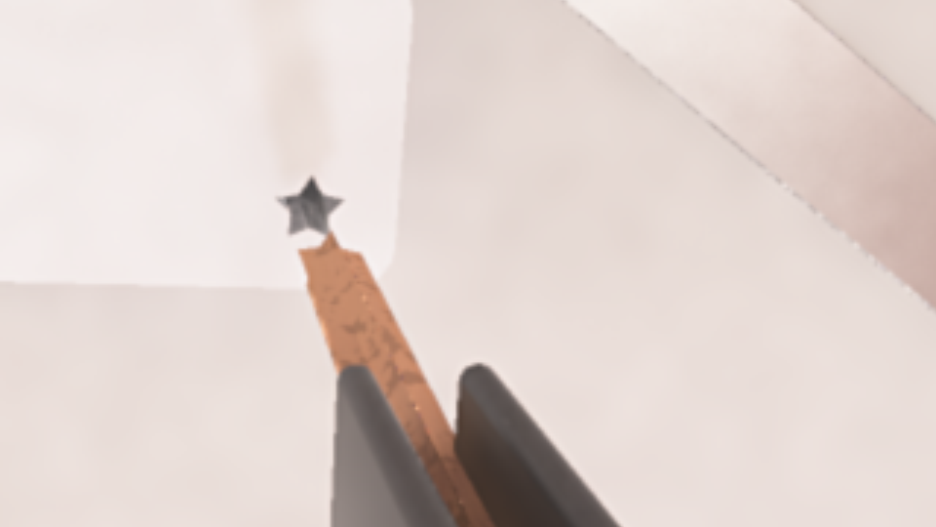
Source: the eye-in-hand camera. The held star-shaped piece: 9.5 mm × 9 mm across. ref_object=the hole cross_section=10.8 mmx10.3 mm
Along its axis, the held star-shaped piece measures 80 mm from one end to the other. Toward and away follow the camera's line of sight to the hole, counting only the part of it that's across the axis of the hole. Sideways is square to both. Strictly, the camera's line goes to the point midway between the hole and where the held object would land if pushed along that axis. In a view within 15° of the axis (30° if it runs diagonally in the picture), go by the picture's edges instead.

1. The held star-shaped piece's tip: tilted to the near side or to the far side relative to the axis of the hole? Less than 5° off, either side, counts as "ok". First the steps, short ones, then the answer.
Tip at (328, 261)
30 mm back along its center line: (369, 358)
If it were straight, that would be at (362, 355)
The difference has a component of 4.8 px to the far side
At about 7.58 px/mm, that's 4.8 / 7.58 = 0.6 mm
Its tail end leans asin(0.6 / 30) = 1° that way, so its tip points to the near side
Final answer: ok
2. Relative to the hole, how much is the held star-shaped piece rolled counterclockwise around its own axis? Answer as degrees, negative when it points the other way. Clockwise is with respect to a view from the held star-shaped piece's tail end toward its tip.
-3
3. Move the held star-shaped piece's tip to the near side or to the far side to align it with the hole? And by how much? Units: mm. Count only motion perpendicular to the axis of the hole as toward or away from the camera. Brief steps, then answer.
Tip at (328, 261), hole at (310, 209)
Gap along the axis ≈ 9.4 mm
Pushed straight in, it lands at (320, 238)
Its miss has a component of 30.3 px to the far side
Scale that way ≈ 6.03 px/mm
Offset = 30.3 / 6.03 = 5.0 mm
Final answer: Near side, 5.0 mm
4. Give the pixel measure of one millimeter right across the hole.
6.5
